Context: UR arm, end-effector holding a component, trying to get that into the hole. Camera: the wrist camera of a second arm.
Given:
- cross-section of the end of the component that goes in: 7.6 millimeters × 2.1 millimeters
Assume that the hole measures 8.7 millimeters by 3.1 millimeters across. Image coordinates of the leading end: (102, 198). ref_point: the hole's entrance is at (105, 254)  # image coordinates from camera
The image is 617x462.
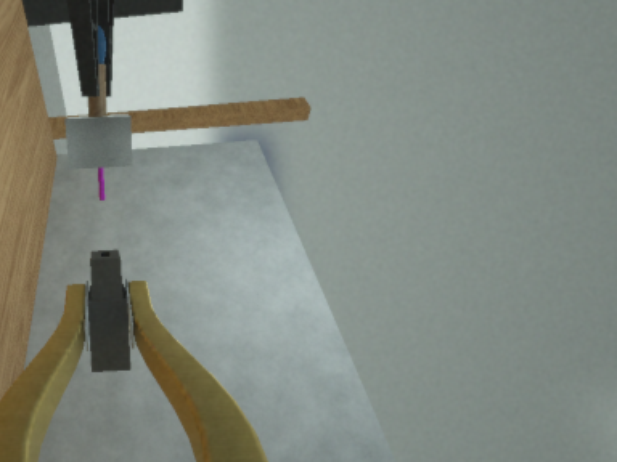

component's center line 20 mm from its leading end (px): (99, 143)

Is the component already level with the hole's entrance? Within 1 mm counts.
no
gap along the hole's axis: 20.6 mm
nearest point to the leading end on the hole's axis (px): (102, 198)
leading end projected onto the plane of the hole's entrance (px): (105, 254)

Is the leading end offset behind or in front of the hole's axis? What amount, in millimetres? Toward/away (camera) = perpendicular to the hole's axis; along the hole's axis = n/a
Unclear from this view: probably between 2.0 mm in front and 10.0 mm behind. I'd look again from closer, or from another side.

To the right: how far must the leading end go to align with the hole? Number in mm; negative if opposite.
0.0

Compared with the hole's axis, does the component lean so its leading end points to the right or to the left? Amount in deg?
0°

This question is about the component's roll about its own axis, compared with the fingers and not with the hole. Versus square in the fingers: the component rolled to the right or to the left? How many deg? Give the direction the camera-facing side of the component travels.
Can't tell exactly from this view: probably between 4° left and 32° right. I'd look again from closer, or from another side.

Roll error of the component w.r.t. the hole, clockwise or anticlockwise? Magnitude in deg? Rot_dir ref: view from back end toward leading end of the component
Unclear from this view: probably between 17° clockwise and 19° anticlockwise. A closer look or another angle would help.

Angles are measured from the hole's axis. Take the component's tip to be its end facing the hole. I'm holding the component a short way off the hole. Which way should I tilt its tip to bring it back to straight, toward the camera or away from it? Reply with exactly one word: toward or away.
toward

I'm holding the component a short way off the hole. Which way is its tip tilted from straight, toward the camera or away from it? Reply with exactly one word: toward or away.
away

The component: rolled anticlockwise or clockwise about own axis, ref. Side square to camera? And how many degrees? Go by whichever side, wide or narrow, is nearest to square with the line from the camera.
Hard to tell from this view: probably between 10° clockwise and 26° anticlockwise. A closer look or another angle would help.
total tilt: 9°
